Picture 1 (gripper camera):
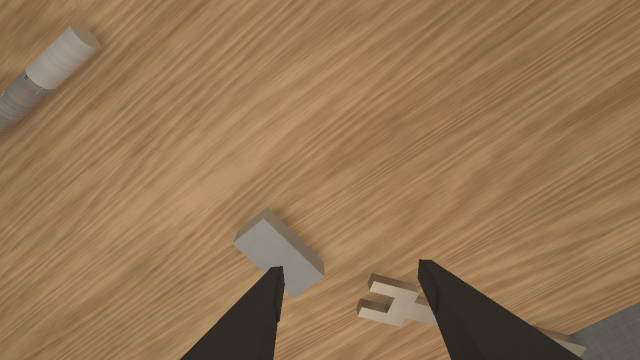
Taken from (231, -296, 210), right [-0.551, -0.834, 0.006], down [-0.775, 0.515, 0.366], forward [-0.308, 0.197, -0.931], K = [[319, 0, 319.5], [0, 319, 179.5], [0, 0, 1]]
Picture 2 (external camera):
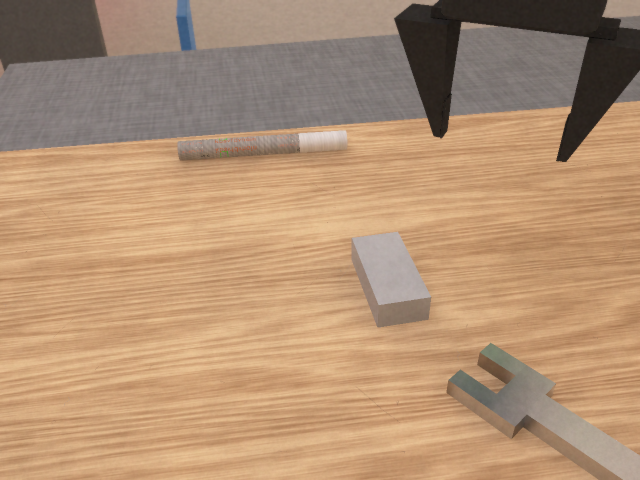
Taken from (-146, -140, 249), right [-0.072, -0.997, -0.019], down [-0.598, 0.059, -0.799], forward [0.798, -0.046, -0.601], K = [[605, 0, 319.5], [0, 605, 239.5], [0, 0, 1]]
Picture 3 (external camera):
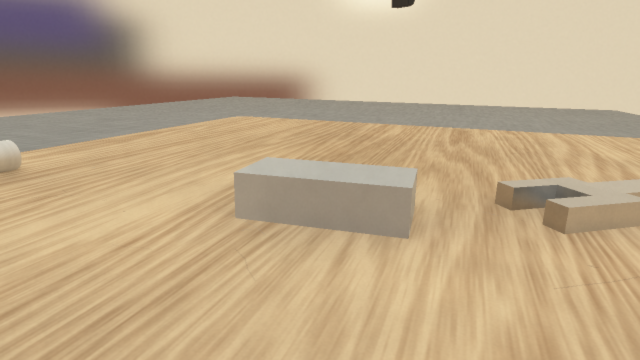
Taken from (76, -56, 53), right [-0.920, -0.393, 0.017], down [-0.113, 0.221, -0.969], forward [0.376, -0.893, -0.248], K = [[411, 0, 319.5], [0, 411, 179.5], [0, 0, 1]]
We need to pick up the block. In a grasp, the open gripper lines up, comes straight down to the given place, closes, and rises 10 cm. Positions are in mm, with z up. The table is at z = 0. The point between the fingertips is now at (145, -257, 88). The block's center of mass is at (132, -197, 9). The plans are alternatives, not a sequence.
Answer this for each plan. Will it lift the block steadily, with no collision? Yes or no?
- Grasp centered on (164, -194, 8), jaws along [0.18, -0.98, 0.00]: Yes
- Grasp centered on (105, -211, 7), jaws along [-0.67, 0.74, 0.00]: No
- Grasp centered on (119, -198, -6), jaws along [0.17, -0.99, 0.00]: No
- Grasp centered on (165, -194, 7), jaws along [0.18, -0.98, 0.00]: Yes
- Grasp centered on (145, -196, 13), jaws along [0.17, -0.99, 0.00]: Yes
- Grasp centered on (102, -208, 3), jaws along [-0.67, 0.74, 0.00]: No
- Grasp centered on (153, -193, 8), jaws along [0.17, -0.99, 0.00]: Yes
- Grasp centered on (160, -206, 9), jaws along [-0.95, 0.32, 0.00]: No
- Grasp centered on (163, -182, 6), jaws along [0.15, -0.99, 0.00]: Yes
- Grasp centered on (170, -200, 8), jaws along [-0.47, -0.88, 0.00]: No
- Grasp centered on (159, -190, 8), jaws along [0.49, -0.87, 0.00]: Yes
